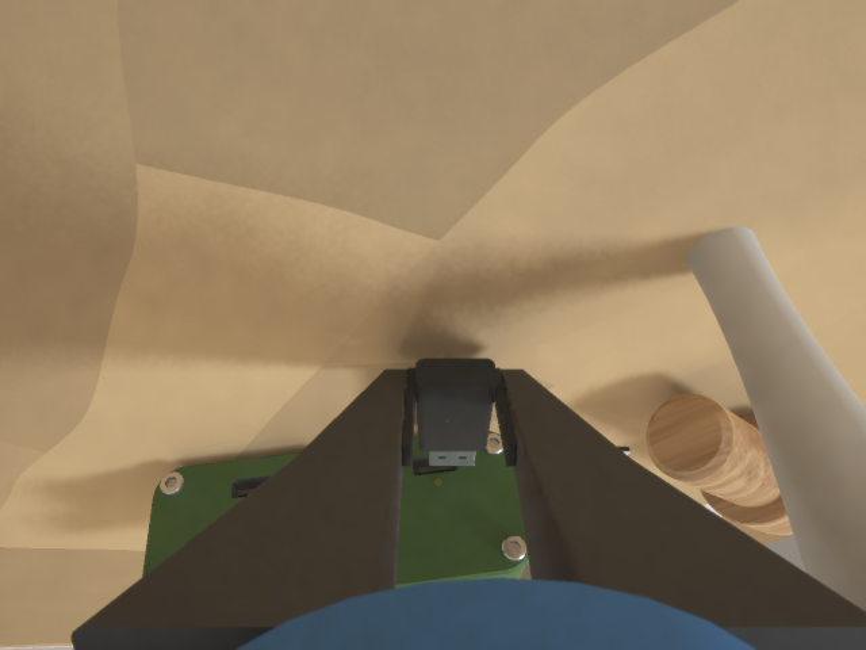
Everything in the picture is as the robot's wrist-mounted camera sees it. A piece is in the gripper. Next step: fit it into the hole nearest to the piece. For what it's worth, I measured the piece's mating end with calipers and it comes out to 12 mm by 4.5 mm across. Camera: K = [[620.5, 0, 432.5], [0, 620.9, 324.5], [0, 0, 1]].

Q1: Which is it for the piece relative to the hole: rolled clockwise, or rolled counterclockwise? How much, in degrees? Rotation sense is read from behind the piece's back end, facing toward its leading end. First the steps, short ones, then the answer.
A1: Across its leading end, its midline runs from (429, 458) to (473, 458)
Matched to the hole, that would run from (429, 460) to (473, 455)
So it's rolled about 7° clockwise
Answer: 7° clockwise
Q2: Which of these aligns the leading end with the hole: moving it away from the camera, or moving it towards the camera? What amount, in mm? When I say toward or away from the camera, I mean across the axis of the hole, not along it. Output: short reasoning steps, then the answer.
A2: Leading end at (451, 458), hole at (435, 464)
Gap along the axis ≈ 5.0 mm
Pushed straight in, it lands at (451, 465)
Its miss has a component of 0.7 px towards the camera
Scale that way ≈ 3.44 px/mm
Offset = 0.7 / 3.44 = 0.2 mm
Answer: 0.2 mm away
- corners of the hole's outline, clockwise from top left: (411, 458), (457, 452), (459, 470), (413, 475)
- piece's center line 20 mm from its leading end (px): (453, 425)
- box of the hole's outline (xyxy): [411, 452, 459, 475]
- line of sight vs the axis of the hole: 22°
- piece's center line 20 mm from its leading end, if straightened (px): (453, 425)
